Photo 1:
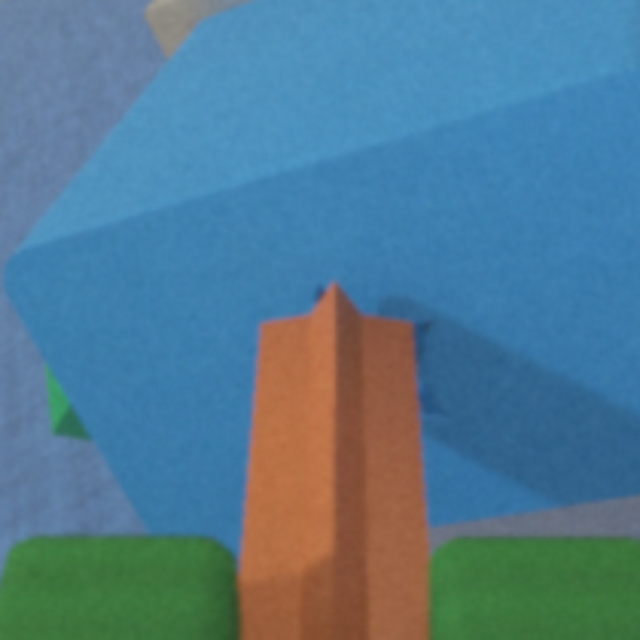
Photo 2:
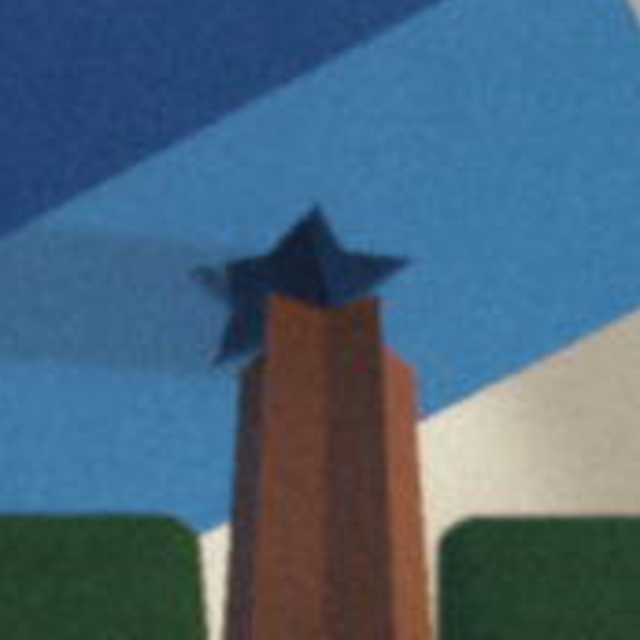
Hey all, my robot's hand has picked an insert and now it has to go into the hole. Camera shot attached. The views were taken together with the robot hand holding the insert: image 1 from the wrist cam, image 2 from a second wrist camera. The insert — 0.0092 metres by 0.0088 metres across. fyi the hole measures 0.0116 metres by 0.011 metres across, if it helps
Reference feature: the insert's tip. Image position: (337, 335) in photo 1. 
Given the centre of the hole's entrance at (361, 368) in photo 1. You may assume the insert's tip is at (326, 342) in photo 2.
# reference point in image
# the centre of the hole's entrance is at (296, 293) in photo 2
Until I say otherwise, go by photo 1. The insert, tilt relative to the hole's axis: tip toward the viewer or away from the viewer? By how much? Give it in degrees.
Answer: Toward, 1°

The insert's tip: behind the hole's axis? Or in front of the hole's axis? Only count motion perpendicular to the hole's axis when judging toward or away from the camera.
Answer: In front

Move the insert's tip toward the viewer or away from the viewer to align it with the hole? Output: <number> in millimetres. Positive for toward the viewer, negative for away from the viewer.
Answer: -2.6

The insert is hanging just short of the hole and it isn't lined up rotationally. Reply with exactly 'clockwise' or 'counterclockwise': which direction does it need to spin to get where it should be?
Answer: counterclockwise

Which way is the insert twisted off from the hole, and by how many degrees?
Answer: Clockwise, 25°

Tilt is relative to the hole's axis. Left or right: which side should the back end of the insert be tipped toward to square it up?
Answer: Left
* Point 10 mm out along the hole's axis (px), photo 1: (322, 493)
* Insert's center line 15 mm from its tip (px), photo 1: (336, 560)
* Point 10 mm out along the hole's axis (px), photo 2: (342, 468)
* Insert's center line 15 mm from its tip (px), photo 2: (325, 622)
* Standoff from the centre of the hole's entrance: 0.9 mm
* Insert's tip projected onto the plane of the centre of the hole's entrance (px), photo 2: (322, 327)
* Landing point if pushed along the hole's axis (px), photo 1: (340, 325)

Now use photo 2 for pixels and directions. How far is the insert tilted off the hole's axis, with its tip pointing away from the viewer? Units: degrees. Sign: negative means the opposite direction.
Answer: 7

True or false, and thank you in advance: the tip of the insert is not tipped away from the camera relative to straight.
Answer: False
